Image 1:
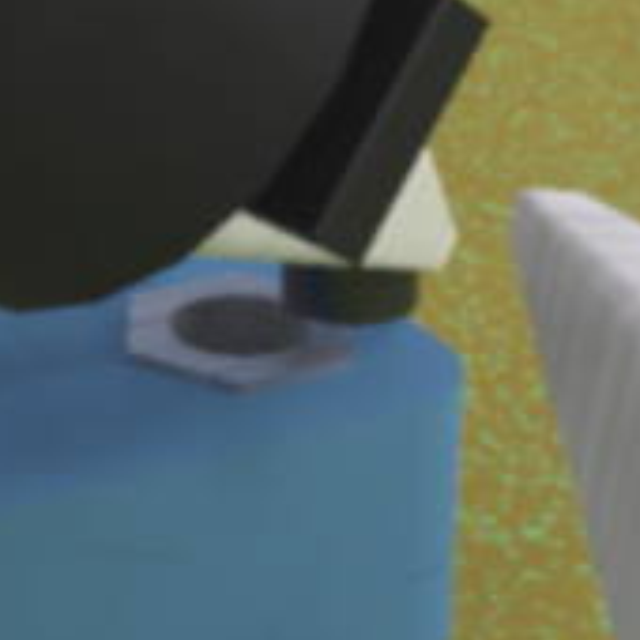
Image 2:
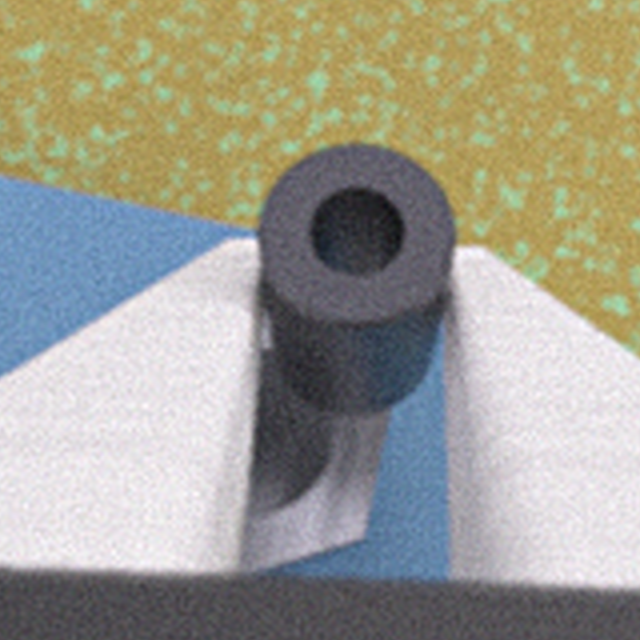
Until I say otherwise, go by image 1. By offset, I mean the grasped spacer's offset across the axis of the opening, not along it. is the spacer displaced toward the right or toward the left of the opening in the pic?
toward the right

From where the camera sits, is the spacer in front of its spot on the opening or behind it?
in front
